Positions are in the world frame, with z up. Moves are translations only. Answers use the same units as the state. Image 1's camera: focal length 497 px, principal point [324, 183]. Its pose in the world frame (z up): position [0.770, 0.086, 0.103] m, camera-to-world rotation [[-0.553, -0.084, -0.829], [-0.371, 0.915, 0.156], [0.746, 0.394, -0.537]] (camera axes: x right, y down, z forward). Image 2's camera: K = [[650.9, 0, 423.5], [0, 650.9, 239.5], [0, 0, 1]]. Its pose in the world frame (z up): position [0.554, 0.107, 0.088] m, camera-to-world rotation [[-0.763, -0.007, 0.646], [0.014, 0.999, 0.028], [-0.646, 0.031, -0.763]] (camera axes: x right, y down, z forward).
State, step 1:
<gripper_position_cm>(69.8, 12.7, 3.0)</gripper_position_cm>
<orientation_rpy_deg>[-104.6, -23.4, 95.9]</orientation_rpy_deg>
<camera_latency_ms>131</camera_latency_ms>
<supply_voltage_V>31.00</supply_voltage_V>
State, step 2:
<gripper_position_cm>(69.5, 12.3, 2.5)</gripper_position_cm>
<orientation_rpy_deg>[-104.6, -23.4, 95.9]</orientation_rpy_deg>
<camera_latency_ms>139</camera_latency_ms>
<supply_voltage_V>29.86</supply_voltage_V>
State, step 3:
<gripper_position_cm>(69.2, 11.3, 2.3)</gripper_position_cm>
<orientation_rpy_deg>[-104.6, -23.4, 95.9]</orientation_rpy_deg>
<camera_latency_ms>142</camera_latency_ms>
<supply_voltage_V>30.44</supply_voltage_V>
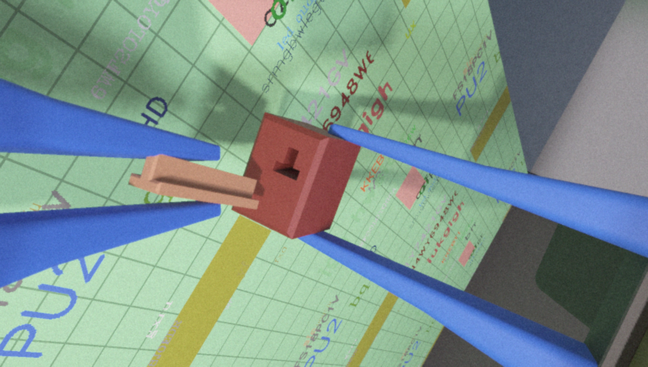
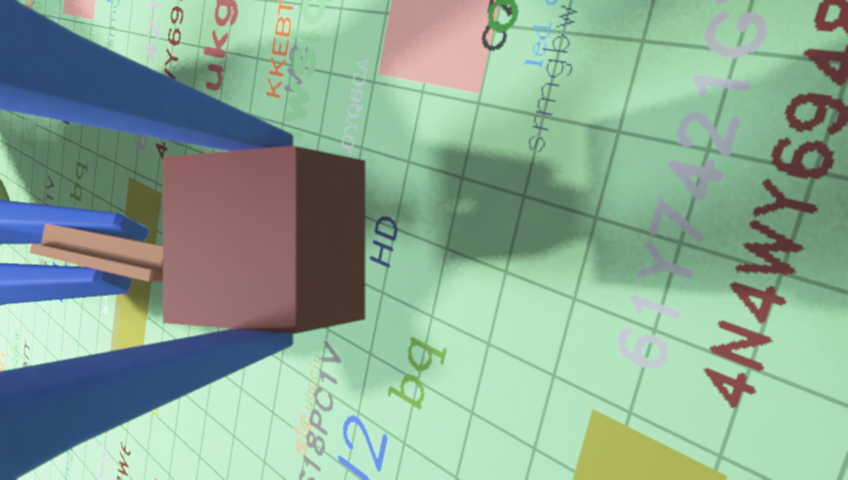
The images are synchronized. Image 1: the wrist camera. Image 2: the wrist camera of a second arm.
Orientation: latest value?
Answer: [-104.6, -23.4, 95.9]
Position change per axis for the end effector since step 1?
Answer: (-0.6, -1.4, -0.7)
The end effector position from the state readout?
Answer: (69.2, 11.3, 2.3)
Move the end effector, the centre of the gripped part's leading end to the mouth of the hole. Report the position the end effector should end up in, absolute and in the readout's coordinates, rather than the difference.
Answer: (68.2, 10.3, 2.4)
